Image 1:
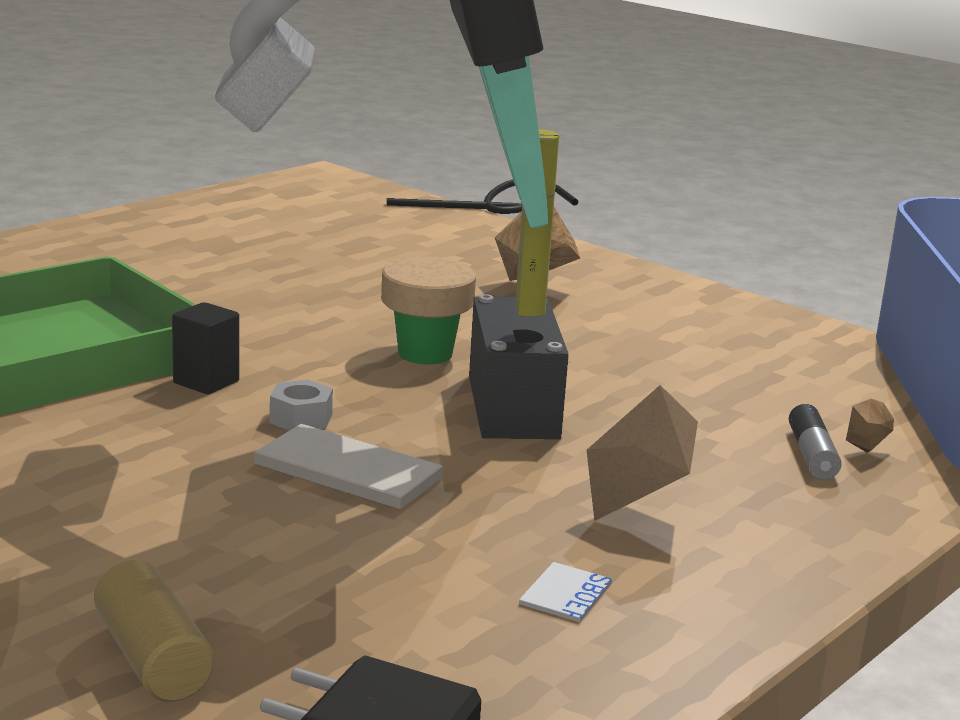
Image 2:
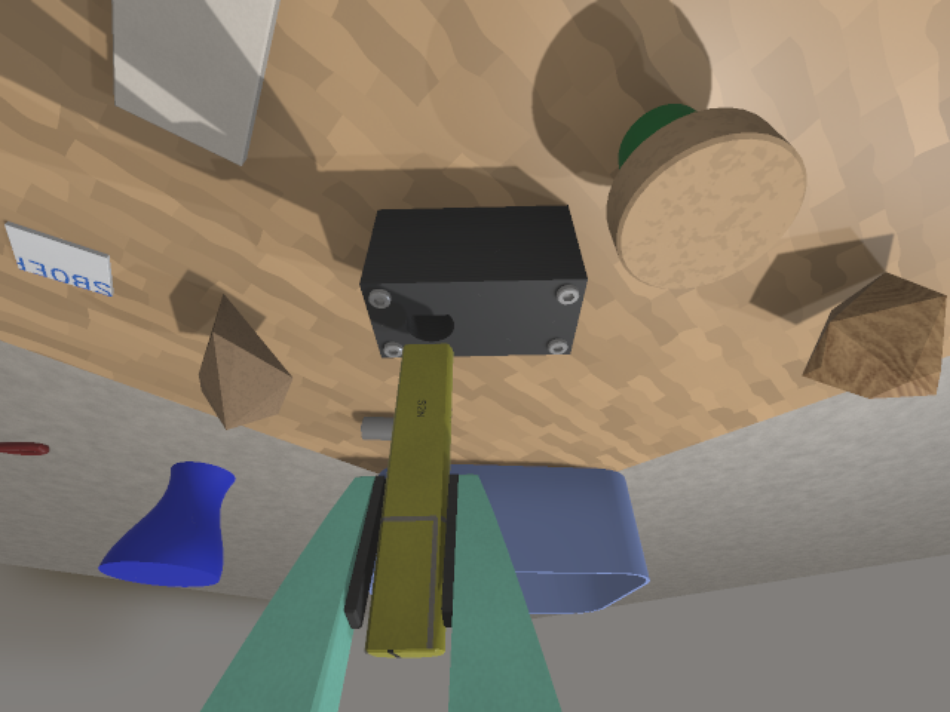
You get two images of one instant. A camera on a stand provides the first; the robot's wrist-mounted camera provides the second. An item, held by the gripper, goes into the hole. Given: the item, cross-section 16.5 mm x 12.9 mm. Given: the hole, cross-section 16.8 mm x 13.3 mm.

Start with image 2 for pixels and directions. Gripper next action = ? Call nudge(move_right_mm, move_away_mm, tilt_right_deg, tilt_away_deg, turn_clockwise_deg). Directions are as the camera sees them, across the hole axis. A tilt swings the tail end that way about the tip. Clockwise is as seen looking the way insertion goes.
nudge(-0.1, -0.1, 0, 0, 0)
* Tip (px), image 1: [527, 310]
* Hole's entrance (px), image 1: [524, 336]
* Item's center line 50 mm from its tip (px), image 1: [535, 203]
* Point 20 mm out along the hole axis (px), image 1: [528, 294]
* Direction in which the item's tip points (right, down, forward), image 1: [-0.06, 0.92, 0.38]
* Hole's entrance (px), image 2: [429, 325]
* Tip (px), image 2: [428, 352]
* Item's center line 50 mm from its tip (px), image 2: [416, 504]
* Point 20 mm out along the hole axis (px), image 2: [426, 371]
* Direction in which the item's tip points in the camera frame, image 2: [-0.01, -0.77, 0.63]
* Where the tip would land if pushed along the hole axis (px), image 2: [430, 325]
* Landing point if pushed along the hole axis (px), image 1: [525, 336]
